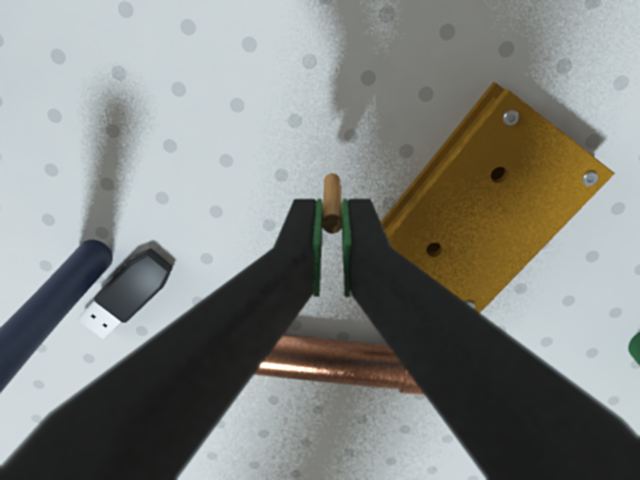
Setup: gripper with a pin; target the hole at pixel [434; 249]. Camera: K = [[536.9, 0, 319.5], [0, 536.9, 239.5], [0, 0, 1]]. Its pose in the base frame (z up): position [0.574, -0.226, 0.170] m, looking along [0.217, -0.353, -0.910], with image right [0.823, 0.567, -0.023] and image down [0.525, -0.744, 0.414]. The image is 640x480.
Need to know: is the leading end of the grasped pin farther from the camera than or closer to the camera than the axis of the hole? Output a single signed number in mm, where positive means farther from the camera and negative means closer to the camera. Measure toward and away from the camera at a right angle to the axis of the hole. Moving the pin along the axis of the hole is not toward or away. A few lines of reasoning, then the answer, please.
Tip at (332, 181), hole at (434, 249)
Gap along the axis ≈ 3.9 mm
Pushed straight in, it lands at (332, 177)
Its miss has a component of 94.0 px closer to the camera
Scale that way ≈ 3.0 px/mm
Offset = 94.0 / 3.0 = 31.3 mm
Answer: -31.3
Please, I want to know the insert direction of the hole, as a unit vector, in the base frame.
[0.00, 0.00, -1.00]
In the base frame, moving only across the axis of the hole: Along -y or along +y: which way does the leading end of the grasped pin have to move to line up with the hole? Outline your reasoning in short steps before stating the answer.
Move right ≈ 25.3 mm, along [0.65, 0.76, 0.00]
Move farther from the camera ≈ 31.3 mm, along [0.76, -0.65, 0.00]
y: 25.3 × 0.76 + 31.3 × -0.65 = -1.1 mm
Answer: -y
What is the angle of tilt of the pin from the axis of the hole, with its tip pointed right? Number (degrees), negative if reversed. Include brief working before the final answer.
Tip at (332, 181)
30 mm back along its center line: (332, 214)
If it were straight, that would be at (331, 220)
The difference has a component of 1.7 px right
At about 4.12 px/mm, that's 1.7 / 4.12 = 0.4 mm
Its rear end leans asin(0.4 / 30) = 1° that way, so its tip points left
Answer: -1
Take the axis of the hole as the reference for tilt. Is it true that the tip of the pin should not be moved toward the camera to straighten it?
No
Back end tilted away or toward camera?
toward
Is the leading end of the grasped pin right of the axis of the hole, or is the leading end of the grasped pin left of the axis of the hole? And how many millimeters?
25.3 mm left
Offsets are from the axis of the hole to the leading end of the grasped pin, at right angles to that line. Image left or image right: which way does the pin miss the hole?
Image left
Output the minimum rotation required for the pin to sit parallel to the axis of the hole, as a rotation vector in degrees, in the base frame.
[2, 1, 0]
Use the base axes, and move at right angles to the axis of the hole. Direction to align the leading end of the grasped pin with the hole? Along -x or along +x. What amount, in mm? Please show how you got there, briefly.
Move right ≈ 25.3 mm, along [0.65, 0.76, 0.00]
Move farther from the camera ≈ 31.3 mm, along [0.76, -0.65, 0.00]
x: 25.3 × 0.65 + 31.3 × 0.76 = 40.2 mm
Answer: 40.2 mm +x
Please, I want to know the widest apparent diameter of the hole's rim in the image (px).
16
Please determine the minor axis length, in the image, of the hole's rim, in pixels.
14
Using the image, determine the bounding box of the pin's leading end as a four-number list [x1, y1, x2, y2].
[323, 173, 340, 189]
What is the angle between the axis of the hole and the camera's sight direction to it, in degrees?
27
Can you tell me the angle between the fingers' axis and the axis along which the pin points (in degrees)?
0
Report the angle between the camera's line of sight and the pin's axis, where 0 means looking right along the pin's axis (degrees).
16
